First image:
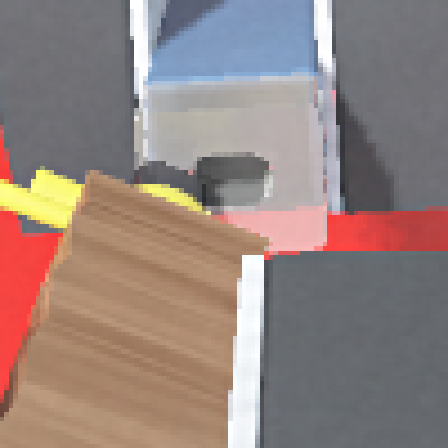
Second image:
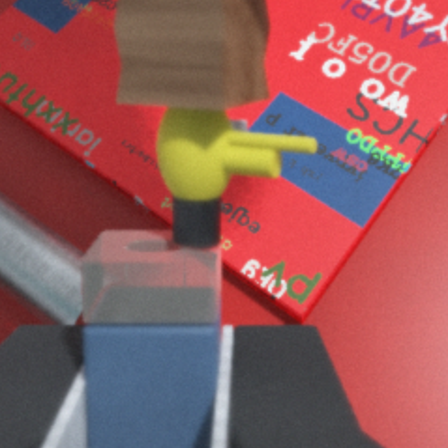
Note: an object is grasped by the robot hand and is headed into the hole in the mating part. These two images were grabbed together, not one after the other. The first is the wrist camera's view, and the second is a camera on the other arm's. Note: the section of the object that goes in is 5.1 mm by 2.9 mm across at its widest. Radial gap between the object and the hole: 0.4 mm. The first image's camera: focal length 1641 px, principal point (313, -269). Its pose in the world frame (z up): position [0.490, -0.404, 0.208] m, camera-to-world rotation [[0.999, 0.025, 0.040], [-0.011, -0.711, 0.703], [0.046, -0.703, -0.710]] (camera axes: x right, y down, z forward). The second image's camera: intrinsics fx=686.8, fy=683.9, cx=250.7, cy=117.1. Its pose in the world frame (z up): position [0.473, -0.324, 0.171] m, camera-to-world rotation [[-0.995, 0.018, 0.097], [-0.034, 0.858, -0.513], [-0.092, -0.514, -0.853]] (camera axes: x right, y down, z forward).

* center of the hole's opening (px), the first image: (231, 182)
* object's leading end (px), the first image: (170, 186)
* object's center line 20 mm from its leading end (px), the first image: (140, 323)
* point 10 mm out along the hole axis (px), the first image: (224, 246)
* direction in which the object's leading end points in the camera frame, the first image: [0.00, -0.11, 0.99]
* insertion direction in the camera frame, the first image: [-0.01, -0.13, 0.99]
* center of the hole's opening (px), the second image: (155, 245)
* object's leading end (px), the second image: (196, 242)
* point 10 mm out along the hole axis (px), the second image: (153, 146)
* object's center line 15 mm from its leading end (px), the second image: (195, 92)
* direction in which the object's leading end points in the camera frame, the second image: [0.00, 0.99, 0.14]
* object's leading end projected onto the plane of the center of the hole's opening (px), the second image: (196, 245)
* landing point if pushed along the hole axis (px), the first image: (170, 183)
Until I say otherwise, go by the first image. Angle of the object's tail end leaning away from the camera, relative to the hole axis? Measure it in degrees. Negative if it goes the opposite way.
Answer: -1.2
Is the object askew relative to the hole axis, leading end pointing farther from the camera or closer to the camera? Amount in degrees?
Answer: 1.2 degrees farther
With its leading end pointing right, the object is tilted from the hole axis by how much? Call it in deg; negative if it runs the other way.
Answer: +0.4
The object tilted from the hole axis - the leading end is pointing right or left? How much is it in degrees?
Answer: 0.4 degrees right
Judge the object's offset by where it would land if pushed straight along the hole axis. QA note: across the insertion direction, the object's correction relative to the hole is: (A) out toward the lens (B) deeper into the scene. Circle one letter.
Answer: A
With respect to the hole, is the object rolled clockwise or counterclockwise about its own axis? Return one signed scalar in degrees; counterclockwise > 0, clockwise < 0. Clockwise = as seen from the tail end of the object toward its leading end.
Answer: -25.9
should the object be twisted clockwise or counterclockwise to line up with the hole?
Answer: counterclockwise
